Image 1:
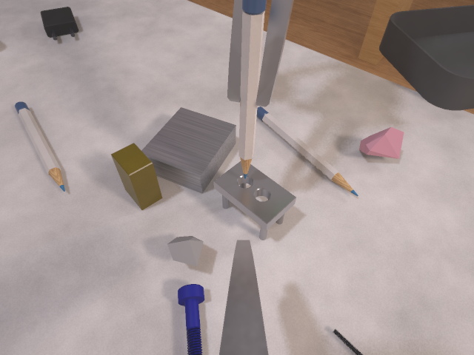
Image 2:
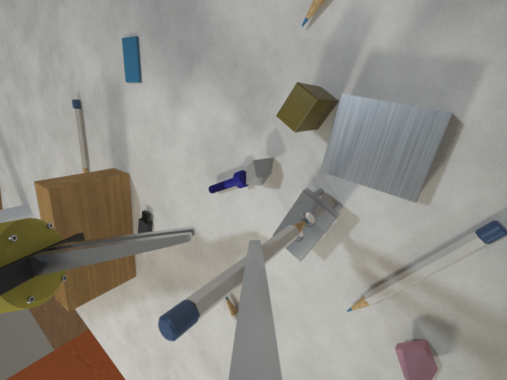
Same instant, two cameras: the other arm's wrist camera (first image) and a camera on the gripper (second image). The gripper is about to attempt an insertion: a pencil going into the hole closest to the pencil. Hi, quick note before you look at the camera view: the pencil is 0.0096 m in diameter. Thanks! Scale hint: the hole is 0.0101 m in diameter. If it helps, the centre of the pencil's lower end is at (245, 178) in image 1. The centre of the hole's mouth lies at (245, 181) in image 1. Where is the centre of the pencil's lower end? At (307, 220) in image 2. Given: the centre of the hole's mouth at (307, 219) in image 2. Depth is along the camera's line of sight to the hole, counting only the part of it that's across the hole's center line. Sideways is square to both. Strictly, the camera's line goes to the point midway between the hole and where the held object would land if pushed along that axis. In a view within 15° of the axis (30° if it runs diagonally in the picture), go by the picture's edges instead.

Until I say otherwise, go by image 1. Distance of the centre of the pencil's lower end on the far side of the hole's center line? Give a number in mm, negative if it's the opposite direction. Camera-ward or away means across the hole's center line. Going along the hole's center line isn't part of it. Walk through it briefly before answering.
Image 1: leading end at (245, 178), hole at (245, 181)
Image 2: leading end at (307, 220), hole at (307, 219)
Let g be the gap along the axis, d the offset away from image 1's camera, and s the offset to the right in image 1
s ≈ -0.2 mm
In image 1 it looks 2.3 mm out along the axis: 0.63 g + 0.78 d = 2.3
In image 2 it looks 0.5 mm out along the axis: 0.51 g - 0.7 d + 0.5 s = 0.5
Solving: g = 2.5 mm, d = 0.9 mm
Final answer: 0.9
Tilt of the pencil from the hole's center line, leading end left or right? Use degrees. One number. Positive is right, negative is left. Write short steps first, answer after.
Leading end at (245, 178)
50 mm back along its center line: (248, 120)
If it were straight, that would be at (248, 120)
The difference has a component of 0.0 px left
At about 1.84 px/mm, that's 0.0 / 1.84 = 0.0 mm
Its rear end leans asin(0.0 / 50) = 0° that way
Final answer: 0
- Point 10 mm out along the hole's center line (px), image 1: (245, 171)
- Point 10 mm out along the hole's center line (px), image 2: (301, 224)
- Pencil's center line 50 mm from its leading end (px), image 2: (270, 249)
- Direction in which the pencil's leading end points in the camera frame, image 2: [0.56, -0.22, 0.80]
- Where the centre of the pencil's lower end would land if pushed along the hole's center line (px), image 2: (308, 219)
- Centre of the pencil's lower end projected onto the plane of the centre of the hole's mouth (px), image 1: (244, 180)
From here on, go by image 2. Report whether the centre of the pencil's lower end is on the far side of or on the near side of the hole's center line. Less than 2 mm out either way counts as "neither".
neither
